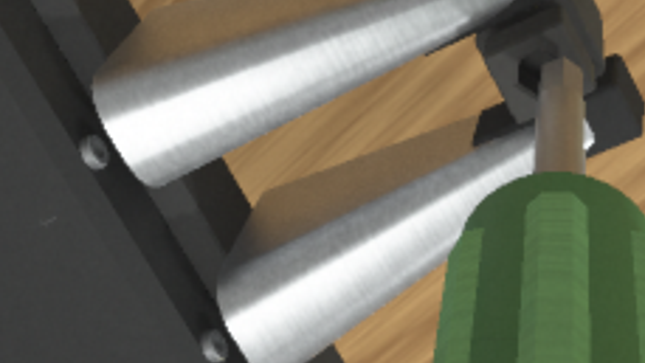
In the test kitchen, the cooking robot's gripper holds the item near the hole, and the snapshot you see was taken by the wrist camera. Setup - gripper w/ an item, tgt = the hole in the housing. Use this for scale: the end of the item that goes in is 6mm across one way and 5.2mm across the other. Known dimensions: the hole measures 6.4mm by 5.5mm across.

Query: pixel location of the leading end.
[560, 76]
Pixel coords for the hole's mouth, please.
[539, 74]
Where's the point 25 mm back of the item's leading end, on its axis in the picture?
[559, 158]
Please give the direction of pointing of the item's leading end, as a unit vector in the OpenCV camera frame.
[0.14, -0.39, 0.91]
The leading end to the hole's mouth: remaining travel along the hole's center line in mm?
2.3 mm
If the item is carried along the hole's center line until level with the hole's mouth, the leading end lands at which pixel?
[560, 70]
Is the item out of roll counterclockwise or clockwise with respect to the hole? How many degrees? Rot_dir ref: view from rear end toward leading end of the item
4° clockwise
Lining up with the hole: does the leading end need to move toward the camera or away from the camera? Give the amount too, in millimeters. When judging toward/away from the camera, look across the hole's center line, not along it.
0.6 mm away
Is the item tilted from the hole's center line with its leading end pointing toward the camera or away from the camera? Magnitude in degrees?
3° toward
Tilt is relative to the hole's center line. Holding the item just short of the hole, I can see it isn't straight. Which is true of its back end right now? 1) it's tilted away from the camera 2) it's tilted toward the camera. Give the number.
1
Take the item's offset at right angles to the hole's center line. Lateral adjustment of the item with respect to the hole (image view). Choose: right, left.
Left
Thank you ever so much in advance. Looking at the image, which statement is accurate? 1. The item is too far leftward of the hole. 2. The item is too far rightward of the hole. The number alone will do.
2
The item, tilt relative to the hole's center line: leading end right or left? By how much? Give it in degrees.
0°
